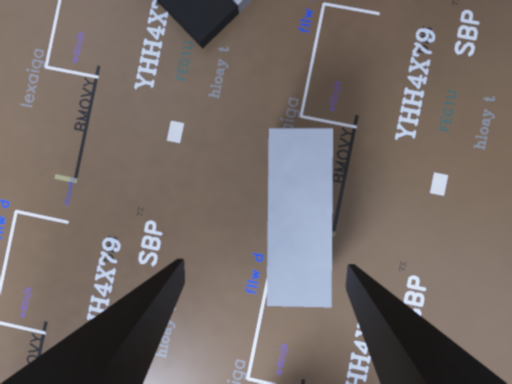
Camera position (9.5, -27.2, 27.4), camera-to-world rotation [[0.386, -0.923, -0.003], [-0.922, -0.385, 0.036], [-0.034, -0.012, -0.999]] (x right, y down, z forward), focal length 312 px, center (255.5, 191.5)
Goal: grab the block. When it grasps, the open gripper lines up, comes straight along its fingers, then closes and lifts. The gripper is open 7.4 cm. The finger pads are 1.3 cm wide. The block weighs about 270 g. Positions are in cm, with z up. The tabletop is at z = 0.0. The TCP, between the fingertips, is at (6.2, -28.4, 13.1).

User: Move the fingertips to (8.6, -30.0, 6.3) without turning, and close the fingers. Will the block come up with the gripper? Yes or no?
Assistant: No

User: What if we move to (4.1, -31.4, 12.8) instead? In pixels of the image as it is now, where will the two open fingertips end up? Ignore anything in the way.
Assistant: (226, 334) and (386, 341)

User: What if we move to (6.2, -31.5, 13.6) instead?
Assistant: (243, 299) and (413, 306)
